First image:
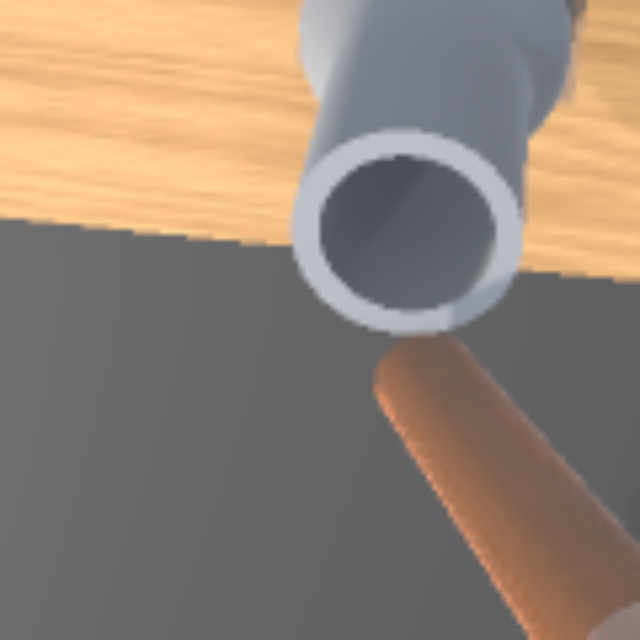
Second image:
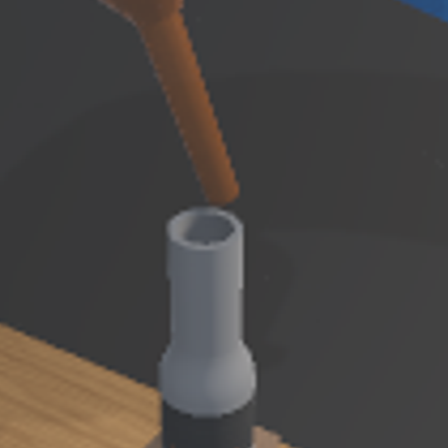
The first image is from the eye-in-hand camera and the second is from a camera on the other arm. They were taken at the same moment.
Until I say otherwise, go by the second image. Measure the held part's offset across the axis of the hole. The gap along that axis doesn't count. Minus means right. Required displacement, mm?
4.2 mm

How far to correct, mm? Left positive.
4.2 mm

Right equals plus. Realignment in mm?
-4.2 mm

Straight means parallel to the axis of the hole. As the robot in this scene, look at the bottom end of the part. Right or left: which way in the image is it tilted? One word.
right

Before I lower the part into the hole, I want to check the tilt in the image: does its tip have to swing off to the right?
No

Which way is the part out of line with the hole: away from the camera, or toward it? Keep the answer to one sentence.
It is out of line away from the camera.

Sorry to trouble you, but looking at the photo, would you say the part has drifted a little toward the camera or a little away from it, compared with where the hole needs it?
away

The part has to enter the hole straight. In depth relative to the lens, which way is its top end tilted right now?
Away from the lens

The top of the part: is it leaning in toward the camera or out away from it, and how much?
Out away from the camera, 10 degrees

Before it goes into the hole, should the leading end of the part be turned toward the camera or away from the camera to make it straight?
away
